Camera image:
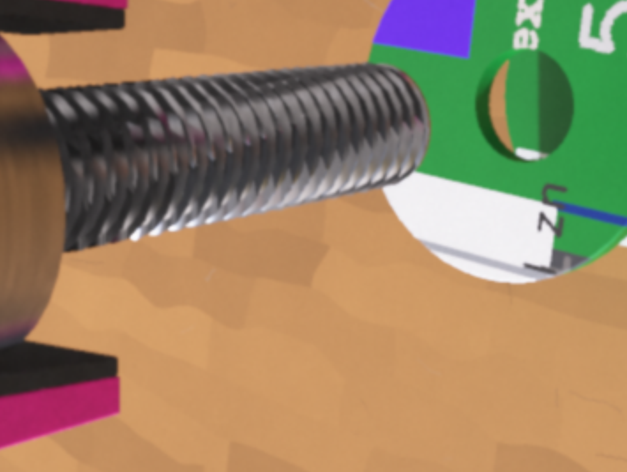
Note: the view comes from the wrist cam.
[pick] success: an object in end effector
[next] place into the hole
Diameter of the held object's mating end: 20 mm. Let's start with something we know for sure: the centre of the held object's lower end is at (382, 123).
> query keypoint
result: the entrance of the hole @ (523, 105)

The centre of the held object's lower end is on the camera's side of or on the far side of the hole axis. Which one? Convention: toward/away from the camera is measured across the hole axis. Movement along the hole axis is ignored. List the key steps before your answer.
Tip at (382, 123), hole at (523, 105)
Gap along the axis ≈ 37.9 mm
Pushed straight in, it lands at (509, 115)
Its miss has a component of 14.3 px away from the camera
Scale that way ≈ 4.74 px/mm
Offset = 14.3 / 4.74 = 3.0 mm
Answer: far side

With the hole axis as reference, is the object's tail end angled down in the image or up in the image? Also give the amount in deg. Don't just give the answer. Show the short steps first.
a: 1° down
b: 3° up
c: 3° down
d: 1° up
Tip at (382, 123)
50 mm back along its center line: (140, 158)
If it were straight, that would be at (139, 140)
The difference has a component of 18.1 px down in the image
At about 8.0 px/mm, that's 18.1 / 8.0 = 2.3 mm
Its tail end leans asin(2.3 / 50) = 3° that way, so its tip points up in the image
Answer: c

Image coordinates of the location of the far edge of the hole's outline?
(475, 108)

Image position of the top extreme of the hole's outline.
(519, 48)

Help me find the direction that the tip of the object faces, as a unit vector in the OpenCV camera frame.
[0.61, -0.11, 0.79]
